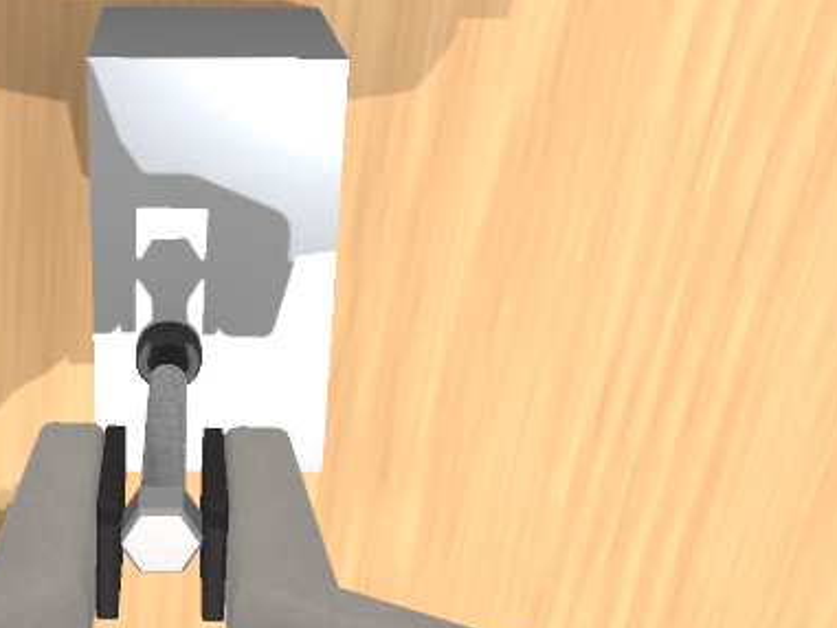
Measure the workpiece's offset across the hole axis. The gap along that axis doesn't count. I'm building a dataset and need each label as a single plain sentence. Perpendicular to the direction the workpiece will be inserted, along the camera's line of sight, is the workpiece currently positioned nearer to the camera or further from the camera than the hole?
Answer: It is positioned further from the camera.
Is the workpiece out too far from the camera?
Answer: Yes
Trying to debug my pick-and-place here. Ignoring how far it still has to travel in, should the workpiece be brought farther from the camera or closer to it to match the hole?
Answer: Closer
